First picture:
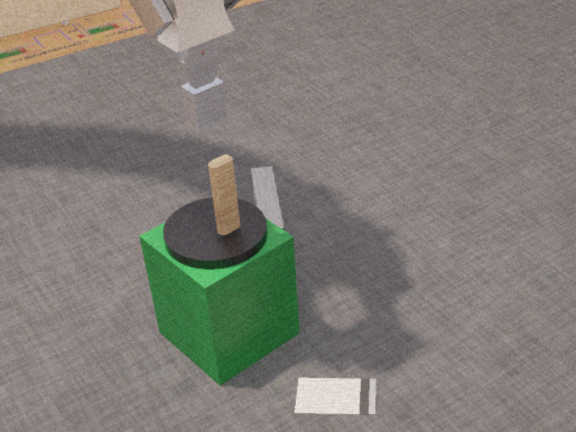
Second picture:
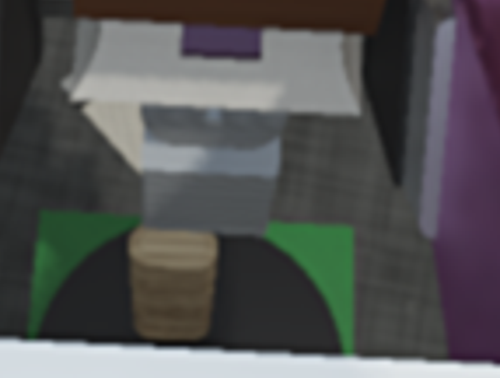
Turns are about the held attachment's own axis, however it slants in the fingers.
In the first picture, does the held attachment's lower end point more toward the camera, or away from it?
away
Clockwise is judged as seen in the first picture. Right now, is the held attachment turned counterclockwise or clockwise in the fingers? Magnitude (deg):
0°
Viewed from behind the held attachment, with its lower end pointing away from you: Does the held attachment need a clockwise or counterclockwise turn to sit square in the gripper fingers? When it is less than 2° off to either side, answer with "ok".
ok
